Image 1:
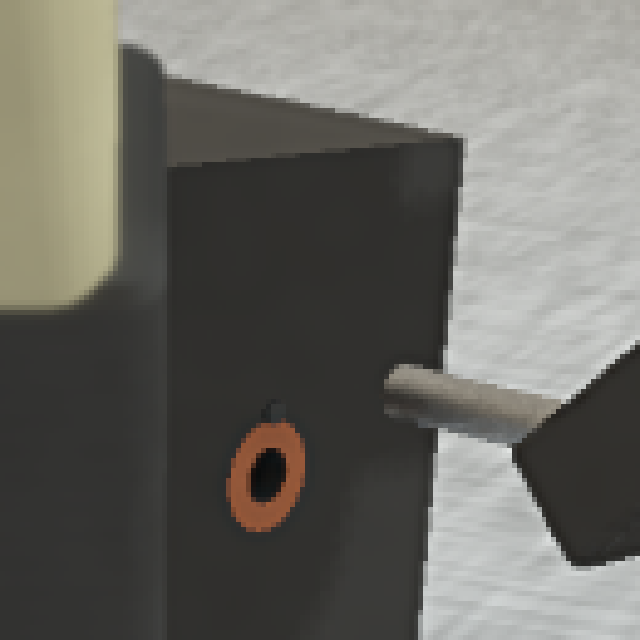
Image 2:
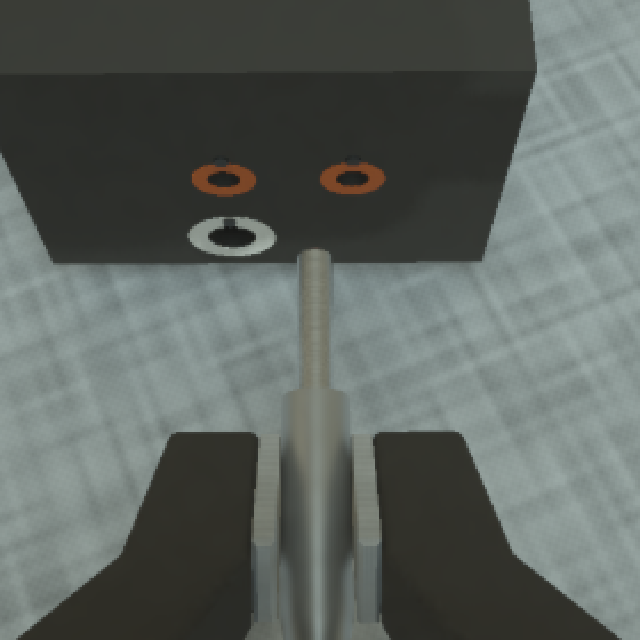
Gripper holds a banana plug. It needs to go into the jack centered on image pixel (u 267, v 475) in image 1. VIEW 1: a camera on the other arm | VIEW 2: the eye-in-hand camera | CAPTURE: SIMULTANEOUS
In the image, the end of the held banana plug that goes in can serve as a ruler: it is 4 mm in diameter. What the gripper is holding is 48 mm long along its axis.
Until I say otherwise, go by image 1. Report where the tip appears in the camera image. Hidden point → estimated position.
(395, 390)
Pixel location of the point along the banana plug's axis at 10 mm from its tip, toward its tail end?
(505, 416)
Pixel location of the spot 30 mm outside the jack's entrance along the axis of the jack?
(581, 570)
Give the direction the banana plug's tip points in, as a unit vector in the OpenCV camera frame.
[-0.72, -0.19, 0.67]
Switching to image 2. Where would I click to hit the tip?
(314, 252)
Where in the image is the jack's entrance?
(352, 178)
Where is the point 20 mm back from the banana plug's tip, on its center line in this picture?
(315, 416)
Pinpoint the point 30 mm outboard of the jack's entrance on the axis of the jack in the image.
(357, 398)
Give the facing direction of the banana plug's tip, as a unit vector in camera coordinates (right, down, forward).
[0.00, -0.87, 0.49]
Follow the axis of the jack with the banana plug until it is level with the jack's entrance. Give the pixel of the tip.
(314, 137)
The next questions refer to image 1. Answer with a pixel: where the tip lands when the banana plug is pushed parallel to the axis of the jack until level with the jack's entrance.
(232, 346)
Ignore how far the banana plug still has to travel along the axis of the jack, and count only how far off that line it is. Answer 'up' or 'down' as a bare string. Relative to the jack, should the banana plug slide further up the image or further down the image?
down
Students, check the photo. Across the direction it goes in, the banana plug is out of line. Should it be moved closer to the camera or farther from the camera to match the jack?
Farther
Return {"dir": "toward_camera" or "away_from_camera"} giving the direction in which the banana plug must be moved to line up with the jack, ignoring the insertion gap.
{"dir": "away_from_camera"}
